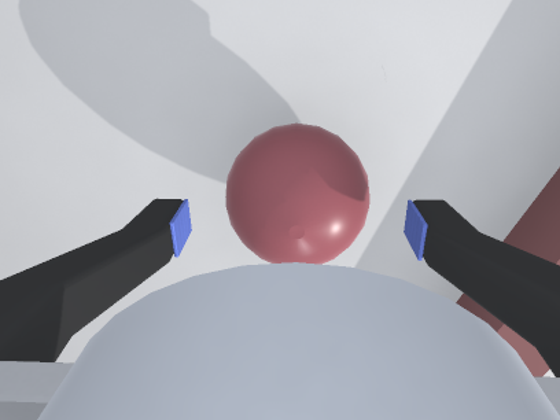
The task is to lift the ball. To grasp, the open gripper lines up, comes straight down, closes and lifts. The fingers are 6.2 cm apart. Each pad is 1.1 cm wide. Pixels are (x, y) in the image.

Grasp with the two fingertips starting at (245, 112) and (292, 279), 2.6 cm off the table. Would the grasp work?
Yes.
